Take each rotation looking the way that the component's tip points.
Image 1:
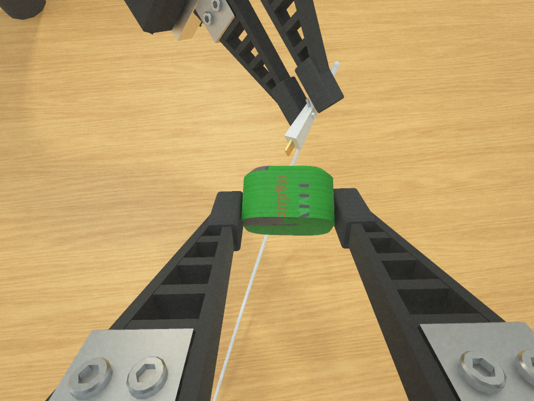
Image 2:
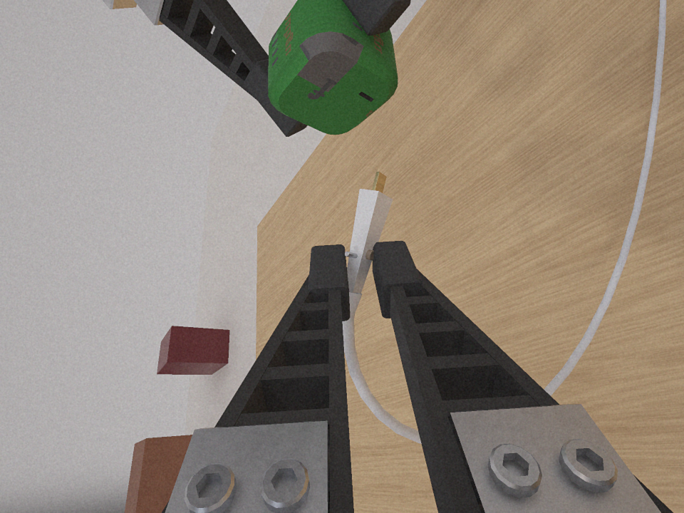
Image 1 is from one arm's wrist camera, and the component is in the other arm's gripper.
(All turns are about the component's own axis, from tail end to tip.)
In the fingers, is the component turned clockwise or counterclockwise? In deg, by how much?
Counterclockwise, 35.0 degrees
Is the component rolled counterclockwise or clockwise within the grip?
Counterclockwise
